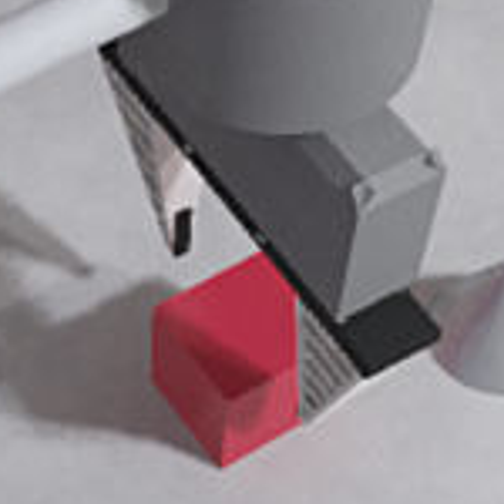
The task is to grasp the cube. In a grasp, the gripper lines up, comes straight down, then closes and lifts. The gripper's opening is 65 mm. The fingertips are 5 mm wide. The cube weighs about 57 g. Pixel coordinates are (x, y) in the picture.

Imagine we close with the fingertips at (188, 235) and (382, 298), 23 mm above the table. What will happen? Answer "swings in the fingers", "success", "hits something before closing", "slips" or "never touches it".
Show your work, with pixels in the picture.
Way in: clear.
Between the pads: nothing. They close 7 mm to the side of it.
Answer: never touches it
